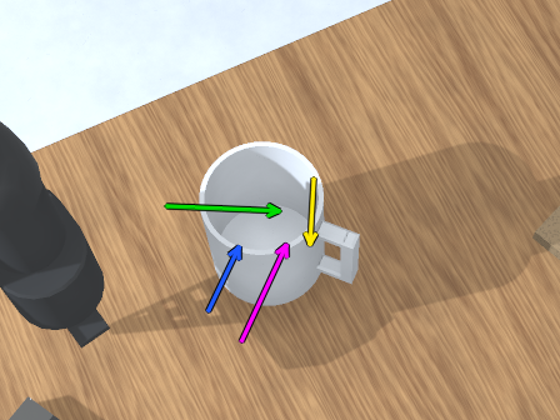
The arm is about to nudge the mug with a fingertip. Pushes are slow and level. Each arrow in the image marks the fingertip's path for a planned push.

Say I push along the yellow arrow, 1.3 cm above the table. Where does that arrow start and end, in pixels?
From [313, 178] to [310, 243]

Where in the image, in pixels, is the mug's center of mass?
[273, 233]

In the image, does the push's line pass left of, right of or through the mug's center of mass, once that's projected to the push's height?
Right of it

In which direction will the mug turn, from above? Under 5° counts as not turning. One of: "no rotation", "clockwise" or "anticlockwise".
clockwise
